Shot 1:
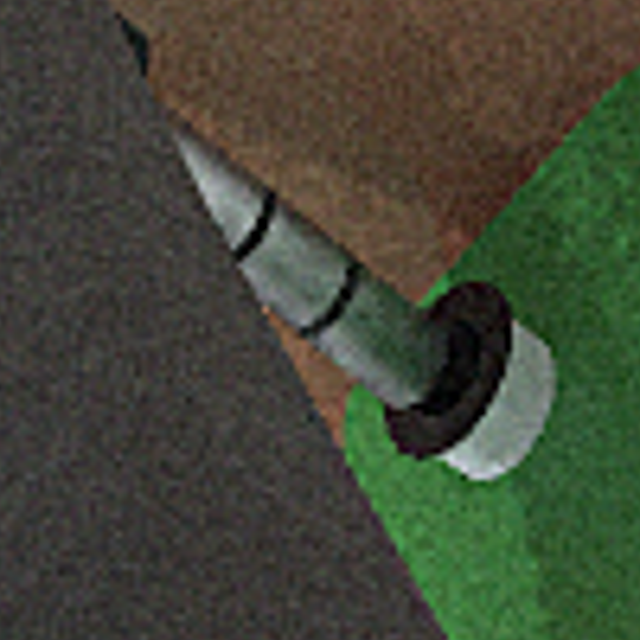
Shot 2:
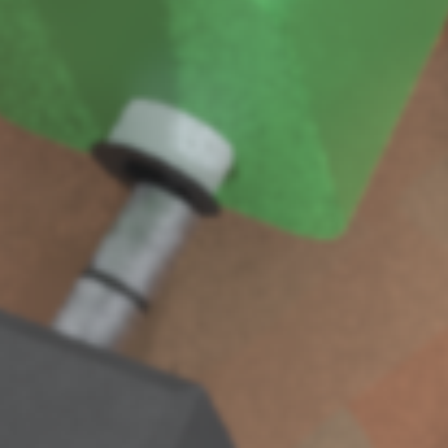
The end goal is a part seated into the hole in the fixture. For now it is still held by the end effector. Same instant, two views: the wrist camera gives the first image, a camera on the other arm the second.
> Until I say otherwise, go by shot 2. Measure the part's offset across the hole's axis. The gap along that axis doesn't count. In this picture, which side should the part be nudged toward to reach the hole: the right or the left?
It should be nudged toward the left.
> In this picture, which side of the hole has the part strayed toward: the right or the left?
It has strayed toward the right.
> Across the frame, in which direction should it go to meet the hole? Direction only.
left
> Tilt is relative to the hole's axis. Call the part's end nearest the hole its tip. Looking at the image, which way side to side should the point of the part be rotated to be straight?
Left
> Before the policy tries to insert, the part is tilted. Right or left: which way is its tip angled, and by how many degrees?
Right, 4 degrees
